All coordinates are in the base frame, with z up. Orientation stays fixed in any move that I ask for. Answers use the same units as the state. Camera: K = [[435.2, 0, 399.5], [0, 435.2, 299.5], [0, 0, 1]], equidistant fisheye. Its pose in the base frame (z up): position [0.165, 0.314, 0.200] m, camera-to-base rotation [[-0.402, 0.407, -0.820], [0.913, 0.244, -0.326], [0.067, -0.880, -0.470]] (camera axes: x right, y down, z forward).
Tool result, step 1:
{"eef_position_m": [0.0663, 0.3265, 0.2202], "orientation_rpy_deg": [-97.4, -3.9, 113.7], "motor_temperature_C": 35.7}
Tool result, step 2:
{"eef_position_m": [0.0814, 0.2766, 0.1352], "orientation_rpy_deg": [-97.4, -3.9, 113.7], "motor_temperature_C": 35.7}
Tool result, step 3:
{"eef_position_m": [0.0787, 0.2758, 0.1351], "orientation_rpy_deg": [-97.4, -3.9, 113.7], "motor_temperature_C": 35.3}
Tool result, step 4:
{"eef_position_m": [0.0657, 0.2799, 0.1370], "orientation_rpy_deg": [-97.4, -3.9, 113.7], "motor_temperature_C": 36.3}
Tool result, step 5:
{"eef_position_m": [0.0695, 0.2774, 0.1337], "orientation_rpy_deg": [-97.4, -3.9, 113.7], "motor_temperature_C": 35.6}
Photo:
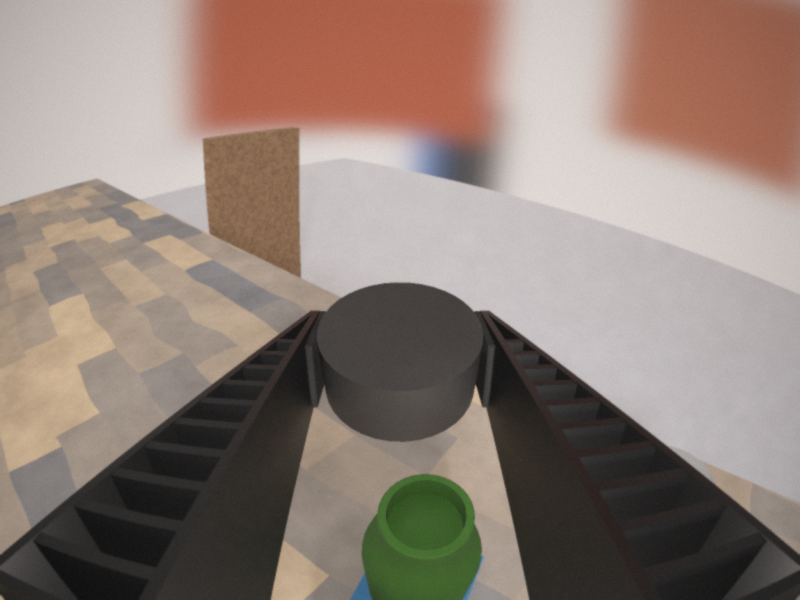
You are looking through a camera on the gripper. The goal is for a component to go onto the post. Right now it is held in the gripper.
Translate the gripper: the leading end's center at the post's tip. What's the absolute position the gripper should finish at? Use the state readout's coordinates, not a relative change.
[0.0623, 0.2900, 0.0678]
